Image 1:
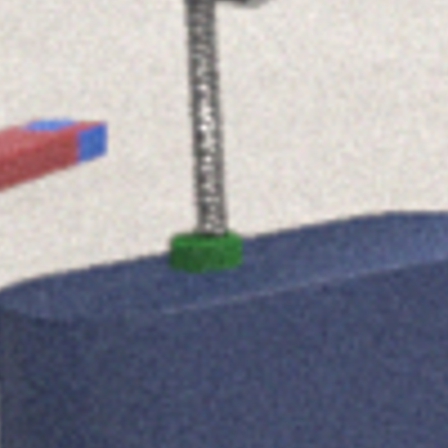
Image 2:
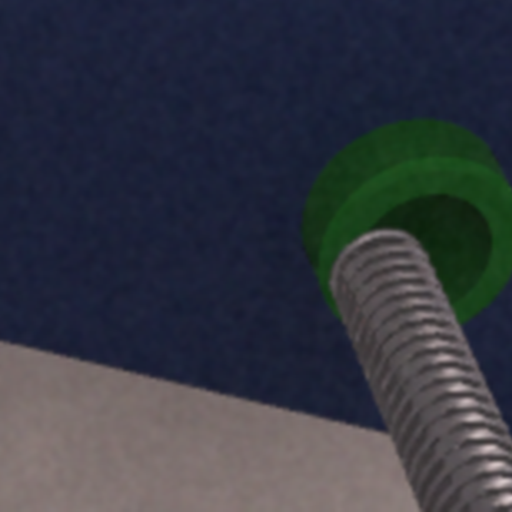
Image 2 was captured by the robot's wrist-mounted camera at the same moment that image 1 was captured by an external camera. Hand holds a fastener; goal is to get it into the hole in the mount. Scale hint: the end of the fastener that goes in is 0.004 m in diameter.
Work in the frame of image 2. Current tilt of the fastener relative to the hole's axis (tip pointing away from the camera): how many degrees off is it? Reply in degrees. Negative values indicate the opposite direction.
0.0
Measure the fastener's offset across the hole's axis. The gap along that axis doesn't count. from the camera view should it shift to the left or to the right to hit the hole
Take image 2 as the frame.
to the right
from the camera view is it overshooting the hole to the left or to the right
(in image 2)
to the left
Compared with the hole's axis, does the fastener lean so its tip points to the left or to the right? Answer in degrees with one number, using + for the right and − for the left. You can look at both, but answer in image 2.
0.0
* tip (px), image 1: (212, 230)
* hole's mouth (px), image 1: (203, 235)
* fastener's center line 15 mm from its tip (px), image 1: (205, 99)
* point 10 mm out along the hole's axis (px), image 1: (199, 147)
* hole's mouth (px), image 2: (425, 255)
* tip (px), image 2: (377, 268)
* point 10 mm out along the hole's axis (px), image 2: (495, 405)
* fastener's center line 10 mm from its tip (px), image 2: (443, 421)
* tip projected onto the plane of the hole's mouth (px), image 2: (376, 266)
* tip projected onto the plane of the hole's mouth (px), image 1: (212, 231)
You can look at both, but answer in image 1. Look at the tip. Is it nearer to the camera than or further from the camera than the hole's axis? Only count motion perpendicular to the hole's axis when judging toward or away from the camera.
further
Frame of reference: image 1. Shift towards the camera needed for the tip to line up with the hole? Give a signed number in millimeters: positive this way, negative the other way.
1.7
